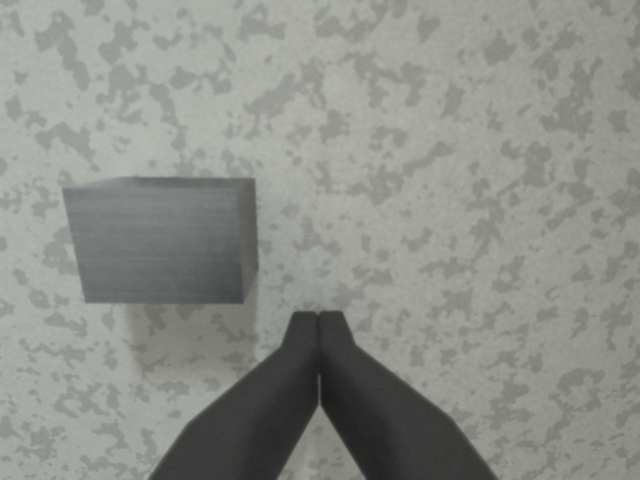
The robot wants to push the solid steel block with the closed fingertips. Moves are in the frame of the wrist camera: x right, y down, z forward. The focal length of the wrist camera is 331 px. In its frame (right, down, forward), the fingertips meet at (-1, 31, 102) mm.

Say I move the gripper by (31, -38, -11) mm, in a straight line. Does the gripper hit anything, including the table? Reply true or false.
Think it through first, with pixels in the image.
Path of the gripper's tip: (318, 341) to (431, 215)
Height above the table: 5 mm to 5 mm
Nothing is in the way.
Answer: false
